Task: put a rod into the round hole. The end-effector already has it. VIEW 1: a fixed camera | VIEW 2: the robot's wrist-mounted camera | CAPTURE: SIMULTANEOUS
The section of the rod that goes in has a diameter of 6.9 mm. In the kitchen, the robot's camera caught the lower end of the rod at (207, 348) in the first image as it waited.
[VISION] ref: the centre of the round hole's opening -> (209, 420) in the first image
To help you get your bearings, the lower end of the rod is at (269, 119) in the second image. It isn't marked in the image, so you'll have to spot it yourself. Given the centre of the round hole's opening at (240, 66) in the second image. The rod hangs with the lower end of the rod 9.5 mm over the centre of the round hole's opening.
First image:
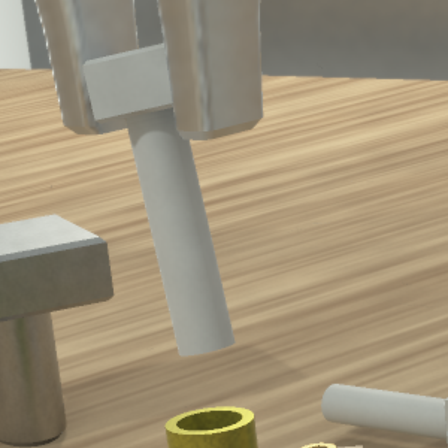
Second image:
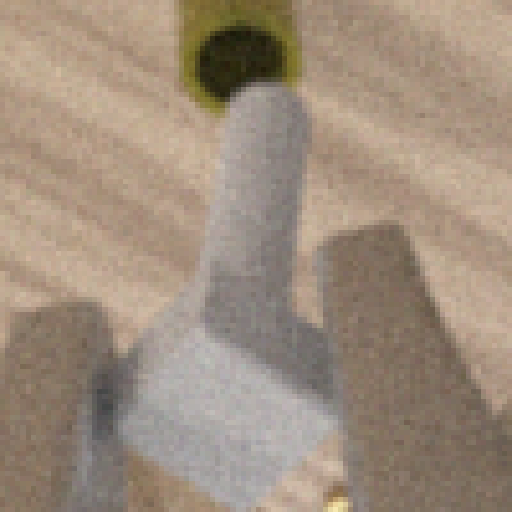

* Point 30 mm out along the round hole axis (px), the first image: (179, 180)
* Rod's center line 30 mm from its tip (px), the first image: (151, 104)
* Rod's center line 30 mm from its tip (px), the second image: (232, 359)
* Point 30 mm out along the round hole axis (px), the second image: (260, 263)
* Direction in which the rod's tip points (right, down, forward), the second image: [0.14, -0.50, 0.86]
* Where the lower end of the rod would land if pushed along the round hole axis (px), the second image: (262, 65)
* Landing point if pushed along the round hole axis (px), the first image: (216, 423)
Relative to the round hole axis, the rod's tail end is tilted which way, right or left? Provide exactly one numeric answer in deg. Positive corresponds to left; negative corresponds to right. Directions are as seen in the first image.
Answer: +6
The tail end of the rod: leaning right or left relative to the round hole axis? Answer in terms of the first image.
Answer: Left
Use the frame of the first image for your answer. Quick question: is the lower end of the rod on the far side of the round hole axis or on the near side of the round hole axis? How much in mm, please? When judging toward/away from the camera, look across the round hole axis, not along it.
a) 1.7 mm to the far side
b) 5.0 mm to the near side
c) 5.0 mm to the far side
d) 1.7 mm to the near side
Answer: d
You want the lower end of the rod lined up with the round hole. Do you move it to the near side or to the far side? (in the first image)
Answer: Far side
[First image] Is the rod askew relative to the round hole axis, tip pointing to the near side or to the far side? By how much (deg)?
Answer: Near side, 6°
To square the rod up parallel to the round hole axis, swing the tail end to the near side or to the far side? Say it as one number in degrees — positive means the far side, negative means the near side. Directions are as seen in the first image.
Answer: -6
